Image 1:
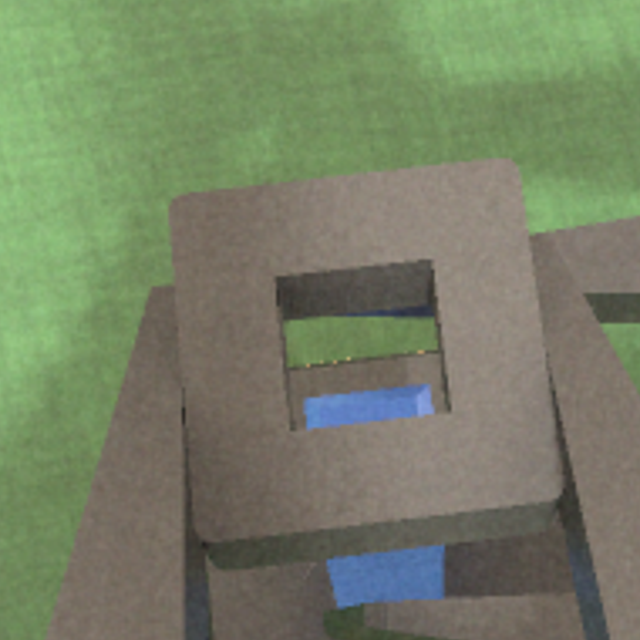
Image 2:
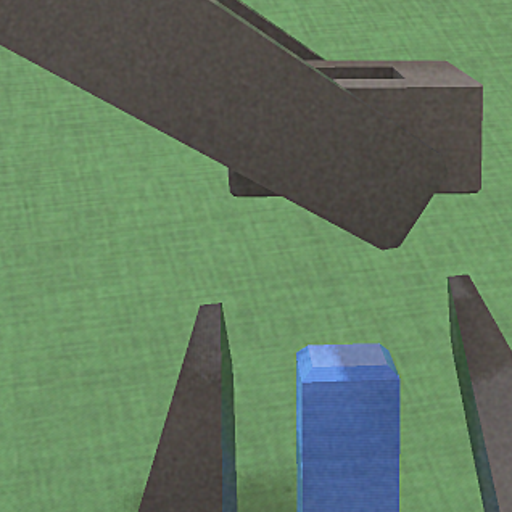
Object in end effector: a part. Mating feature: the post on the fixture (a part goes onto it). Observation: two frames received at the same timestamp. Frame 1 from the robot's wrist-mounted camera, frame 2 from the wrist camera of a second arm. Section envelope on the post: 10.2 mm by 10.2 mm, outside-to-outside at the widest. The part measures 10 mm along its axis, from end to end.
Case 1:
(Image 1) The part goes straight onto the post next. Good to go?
Yes. It's lined up and straight, so slide it straight on.
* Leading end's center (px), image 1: (366, 384)
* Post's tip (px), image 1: (373, 448)
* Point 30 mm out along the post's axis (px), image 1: (361, 342)
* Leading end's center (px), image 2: (346, 173)
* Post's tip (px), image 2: (346, 354)
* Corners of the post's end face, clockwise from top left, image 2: (307, 345), (379, 343), (387, 364), (312, 367)
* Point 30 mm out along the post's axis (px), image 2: (347, 72)
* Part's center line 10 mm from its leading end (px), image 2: (346, 76)
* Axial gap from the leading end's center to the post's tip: 19.6 mm
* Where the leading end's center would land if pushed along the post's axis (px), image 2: (346, 355)
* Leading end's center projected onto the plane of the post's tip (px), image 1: (373, 449)
